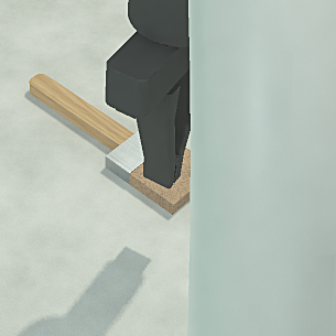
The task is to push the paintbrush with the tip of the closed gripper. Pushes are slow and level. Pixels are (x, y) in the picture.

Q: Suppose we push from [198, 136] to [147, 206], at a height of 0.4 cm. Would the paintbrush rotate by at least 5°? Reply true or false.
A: true
